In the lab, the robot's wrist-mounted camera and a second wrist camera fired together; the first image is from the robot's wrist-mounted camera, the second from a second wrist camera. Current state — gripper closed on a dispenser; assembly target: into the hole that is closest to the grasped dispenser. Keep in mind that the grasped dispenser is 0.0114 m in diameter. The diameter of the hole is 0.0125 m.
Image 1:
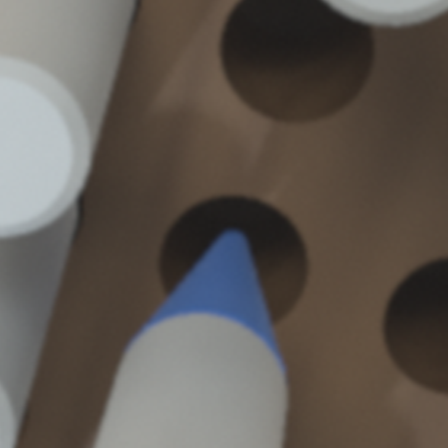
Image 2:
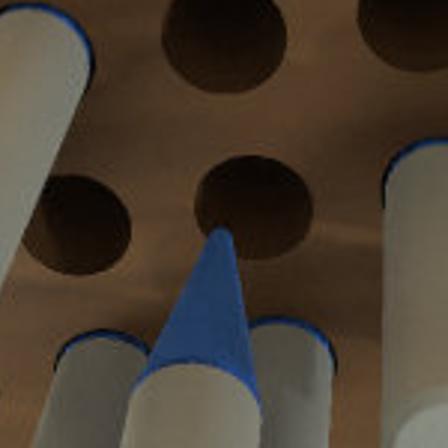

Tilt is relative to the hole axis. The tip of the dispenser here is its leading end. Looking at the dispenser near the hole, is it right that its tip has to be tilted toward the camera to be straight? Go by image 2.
No

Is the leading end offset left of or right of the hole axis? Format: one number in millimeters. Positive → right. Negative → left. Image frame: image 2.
-3

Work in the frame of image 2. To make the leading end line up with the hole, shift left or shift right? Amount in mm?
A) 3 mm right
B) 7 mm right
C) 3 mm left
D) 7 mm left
A

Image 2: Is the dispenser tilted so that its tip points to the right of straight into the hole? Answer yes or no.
no

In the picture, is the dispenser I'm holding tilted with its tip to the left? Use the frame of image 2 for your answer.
Yes

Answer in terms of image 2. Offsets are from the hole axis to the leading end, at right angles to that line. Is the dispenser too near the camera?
No

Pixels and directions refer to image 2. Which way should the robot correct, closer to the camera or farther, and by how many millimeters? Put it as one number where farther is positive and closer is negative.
-2 mm

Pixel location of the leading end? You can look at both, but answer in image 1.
(232, 244)

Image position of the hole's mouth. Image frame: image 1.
(233, 265)

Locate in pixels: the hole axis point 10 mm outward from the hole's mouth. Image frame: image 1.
(230, 312)

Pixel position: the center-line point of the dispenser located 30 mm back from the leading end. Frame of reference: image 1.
(199, 402)

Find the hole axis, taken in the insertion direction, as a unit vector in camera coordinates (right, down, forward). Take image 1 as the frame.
[0.07, -0.25, 0.96]

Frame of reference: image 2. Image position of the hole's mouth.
(253, 208)

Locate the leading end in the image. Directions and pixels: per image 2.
(220, 237)

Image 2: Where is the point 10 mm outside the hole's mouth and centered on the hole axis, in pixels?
(245, 258)

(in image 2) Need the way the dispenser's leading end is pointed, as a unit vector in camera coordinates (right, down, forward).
[0.11, -0.53, 0.84]

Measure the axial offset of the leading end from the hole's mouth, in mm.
4 mm

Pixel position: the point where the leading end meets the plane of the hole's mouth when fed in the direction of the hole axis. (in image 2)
(224, 218)

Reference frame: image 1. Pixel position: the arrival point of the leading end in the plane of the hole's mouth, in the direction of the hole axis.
(233, 228)

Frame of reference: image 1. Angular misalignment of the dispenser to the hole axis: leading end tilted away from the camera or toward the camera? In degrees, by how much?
0°
